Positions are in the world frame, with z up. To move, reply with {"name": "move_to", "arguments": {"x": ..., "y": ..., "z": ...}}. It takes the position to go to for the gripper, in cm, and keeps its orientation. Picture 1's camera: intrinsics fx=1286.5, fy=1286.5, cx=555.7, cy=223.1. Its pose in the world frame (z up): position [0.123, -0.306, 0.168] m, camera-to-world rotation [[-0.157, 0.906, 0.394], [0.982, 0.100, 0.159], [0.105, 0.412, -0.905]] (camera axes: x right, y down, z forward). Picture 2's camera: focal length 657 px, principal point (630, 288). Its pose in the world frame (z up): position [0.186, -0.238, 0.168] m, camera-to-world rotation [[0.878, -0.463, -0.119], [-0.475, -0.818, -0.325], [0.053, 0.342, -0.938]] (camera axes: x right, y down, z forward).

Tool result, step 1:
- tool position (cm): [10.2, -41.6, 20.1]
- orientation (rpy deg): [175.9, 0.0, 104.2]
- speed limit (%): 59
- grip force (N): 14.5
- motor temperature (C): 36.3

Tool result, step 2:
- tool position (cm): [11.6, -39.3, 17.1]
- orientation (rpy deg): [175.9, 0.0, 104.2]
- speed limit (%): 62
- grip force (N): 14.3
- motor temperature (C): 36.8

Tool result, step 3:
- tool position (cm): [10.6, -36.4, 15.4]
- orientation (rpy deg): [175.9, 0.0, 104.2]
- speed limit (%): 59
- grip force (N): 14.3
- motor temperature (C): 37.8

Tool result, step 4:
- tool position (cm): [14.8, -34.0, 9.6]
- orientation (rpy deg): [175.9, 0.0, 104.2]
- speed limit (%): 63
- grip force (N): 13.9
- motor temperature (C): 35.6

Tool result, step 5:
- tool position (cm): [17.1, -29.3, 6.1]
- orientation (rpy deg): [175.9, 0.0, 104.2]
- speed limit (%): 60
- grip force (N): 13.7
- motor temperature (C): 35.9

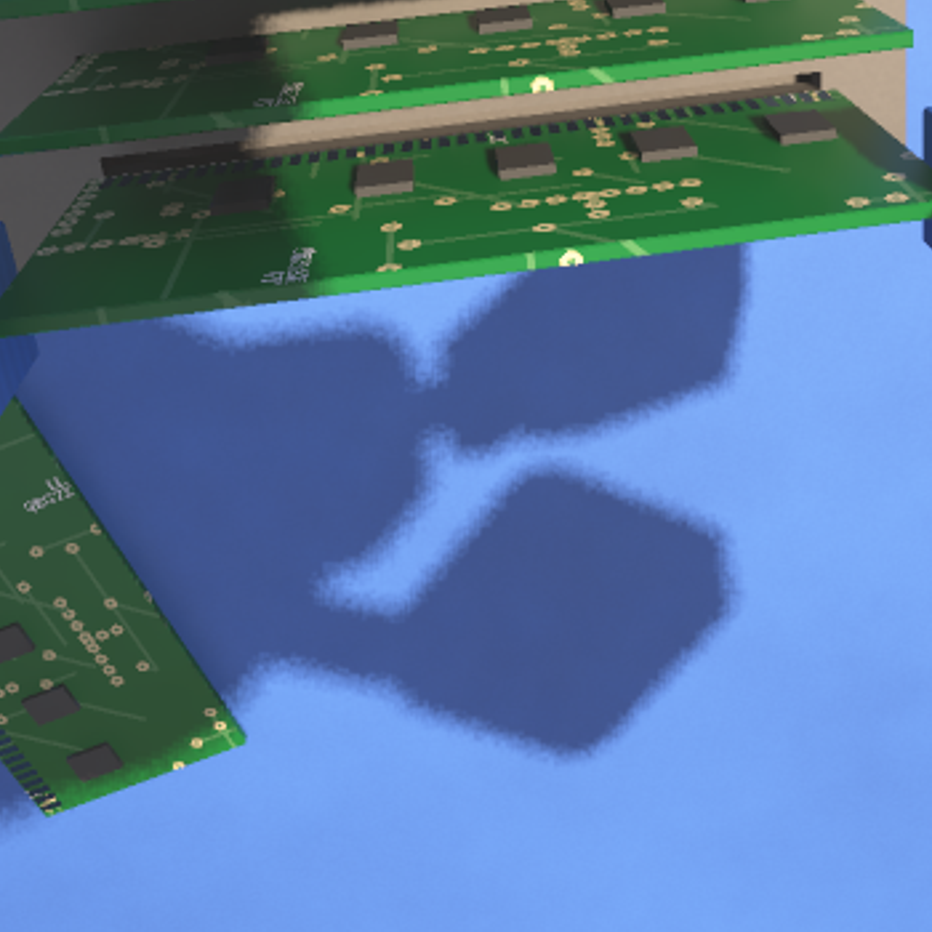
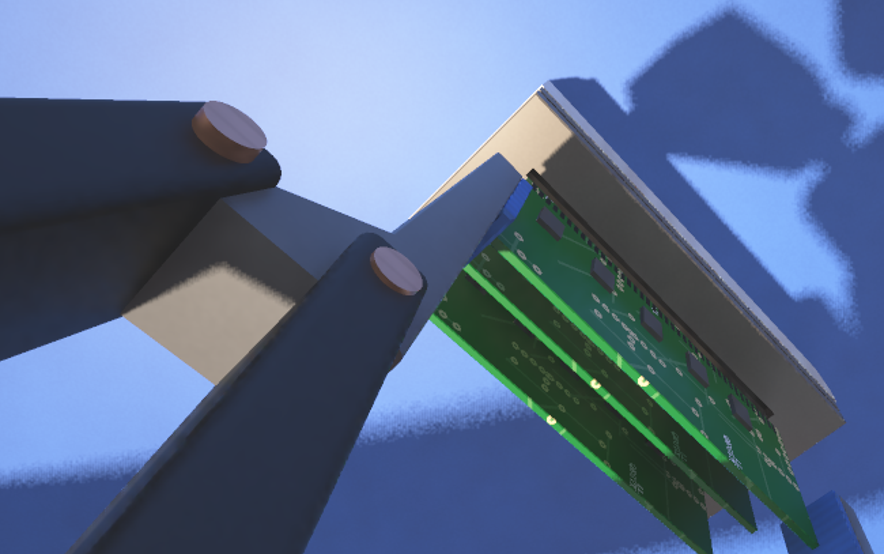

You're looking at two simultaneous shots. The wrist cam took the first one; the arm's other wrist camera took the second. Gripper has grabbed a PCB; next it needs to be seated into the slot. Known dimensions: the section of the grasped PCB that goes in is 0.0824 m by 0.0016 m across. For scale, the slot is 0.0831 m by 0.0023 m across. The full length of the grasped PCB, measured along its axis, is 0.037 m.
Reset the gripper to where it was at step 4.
{"name": "move_to", "arguments": {"x": 14.8, "y": -34.0, "z": 9.6}}
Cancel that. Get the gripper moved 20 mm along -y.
{"name": "move_to", "arguments": {"x": 17.1, "y": -31.3, "z": 6.1}}
